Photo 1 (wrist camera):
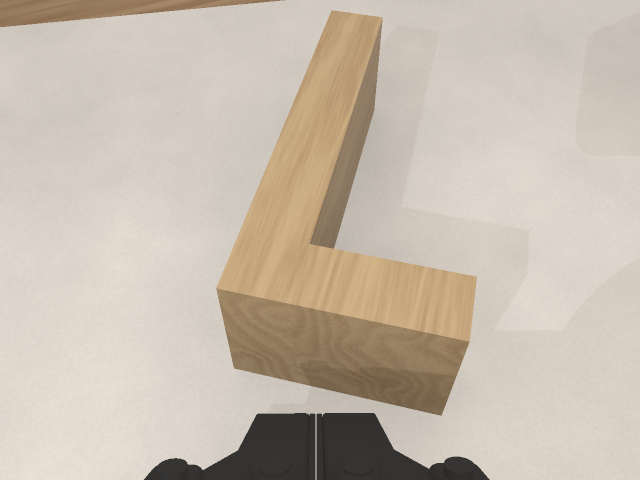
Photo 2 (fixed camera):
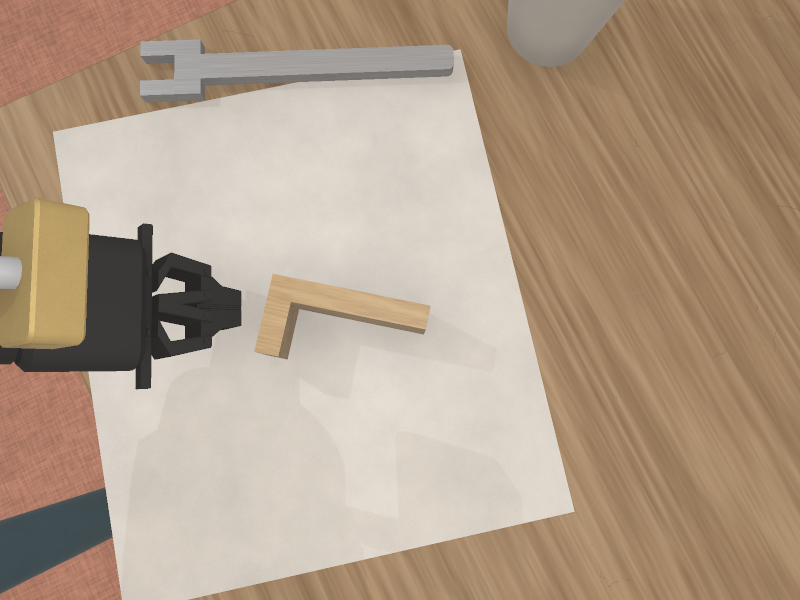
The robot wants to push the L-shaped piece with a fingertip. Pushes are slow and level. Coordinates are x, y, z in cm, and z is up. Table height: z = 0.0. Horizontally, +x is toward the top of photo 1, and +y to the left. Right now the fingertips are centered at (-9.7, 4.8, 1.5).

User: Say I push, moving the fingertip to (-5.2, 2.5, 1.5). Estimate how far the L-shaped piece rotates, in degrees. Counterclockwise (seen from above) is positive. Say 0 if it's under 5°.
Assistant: 22

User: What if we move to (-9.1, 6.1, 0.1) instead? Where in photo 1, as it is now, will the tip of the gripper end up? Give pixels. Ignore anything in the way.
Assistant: (250, 467)
